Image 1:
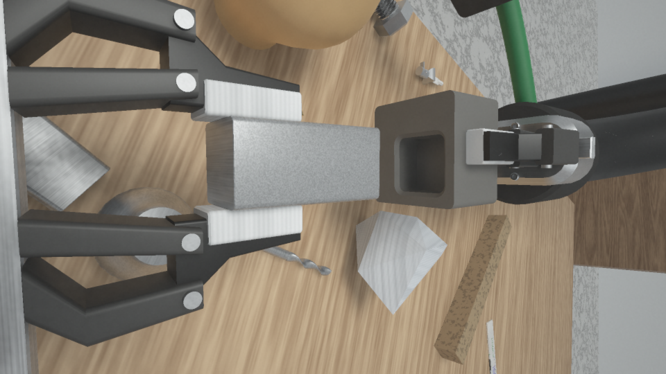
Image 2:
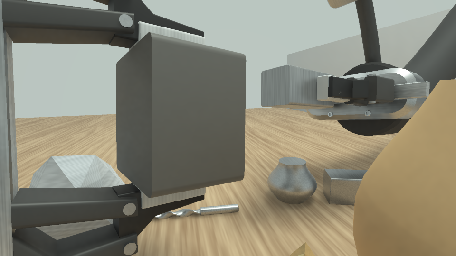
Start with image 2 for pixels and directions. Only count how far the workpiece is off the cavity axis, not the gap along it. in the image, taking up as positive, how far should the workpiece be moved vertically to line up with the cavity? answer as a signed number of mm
-15.7 mm
